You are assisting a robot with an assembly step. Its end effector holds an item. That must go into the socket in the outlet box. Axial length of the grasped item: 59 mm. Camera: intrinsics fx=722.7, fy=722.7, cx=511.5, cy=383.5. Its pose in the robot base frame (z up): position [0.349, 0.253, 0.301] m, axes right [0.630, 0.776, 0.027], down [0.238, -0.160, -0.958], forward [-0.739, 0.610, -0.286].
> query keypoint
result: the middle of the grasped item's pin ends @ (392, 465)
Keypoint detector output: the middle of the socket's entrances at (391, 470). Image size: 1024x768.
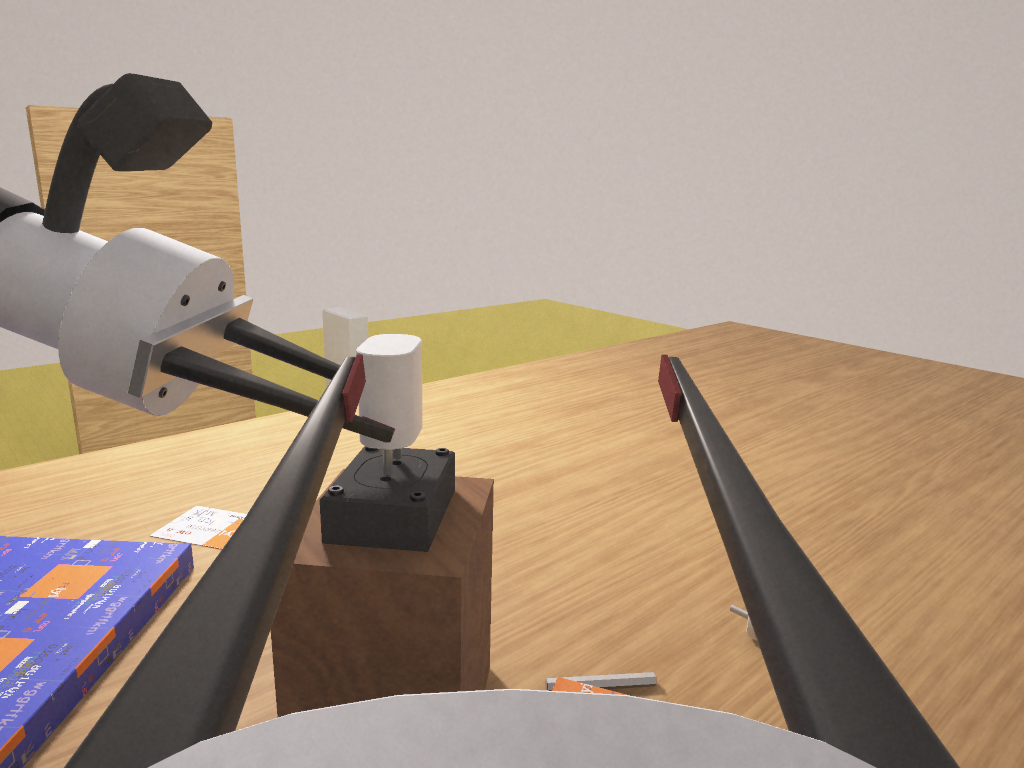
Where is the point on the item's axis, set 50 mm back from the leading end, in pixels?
(390, 364)
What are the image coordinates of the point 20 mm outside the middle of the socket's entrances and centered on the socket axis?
(390, 430)
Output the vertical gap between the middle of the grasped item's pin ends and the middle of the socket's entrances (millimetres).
2 mm
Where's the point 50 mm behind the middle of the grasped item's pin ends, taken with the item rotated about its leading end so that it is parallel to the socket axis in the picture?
(390, 363)
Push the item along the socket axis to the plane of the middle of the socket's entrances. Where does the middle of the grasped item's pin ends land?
(392, 469)
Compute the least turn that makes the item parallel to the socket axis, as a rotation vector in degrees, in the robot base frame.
[-1, -1, 0]
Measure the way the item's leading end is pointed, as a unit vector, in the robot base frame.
[-0.02, 0.01, -1.00]
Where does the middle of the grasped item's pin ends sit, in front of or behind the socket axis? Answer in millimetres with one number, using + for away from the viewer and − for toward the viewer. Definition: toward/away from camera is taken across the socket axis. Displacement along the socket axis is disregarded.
2
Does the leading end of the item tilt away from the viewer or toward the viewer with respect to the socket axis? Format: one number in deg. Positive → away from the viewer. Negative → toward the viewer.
1
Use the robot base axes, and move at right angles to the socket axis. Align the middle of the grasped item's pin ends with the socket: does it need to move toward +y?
No
